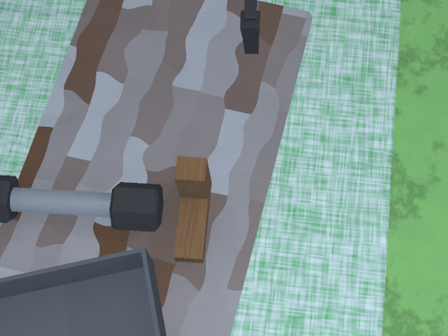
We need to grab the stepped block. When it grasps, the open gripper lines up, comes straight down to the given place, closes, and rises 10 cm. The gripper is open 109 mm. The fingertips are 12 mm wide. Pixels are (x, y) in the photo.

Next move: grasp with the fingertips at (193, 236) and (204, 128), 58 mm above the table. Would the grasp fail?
No.
